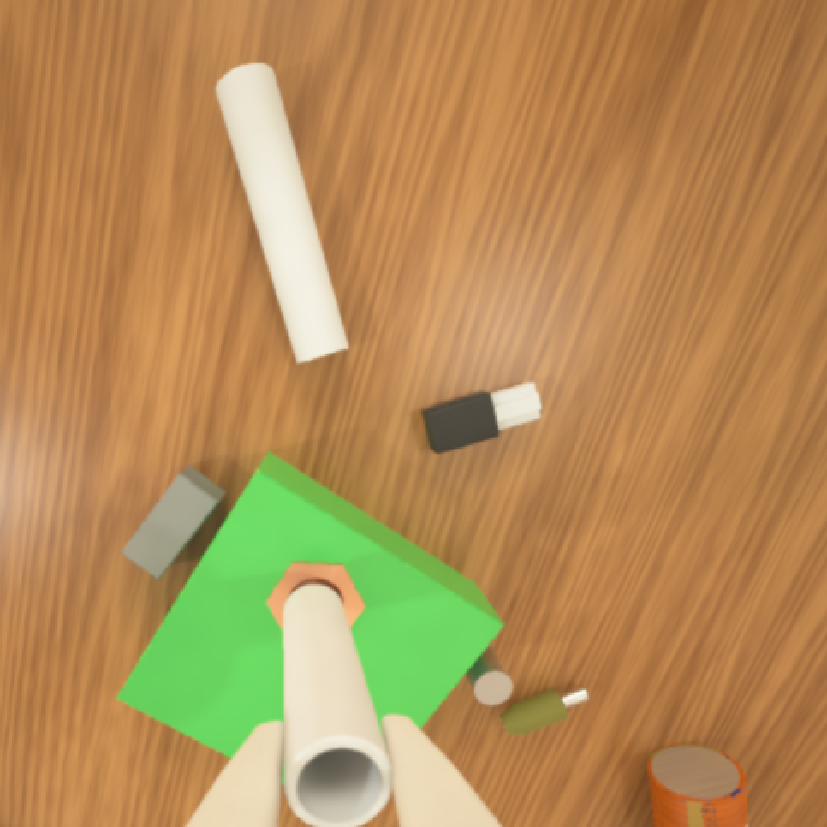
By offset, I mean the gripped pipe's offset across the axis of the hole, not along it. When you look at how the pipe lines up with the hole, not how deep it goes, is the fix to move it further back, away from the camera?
Yes
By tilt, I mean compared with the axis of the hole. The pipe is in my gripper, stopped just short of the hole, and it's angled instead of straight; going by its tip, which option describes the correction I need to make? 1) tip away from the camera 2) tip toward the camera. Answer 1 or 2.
2
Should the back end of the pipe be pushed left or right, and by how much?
Left, 4°
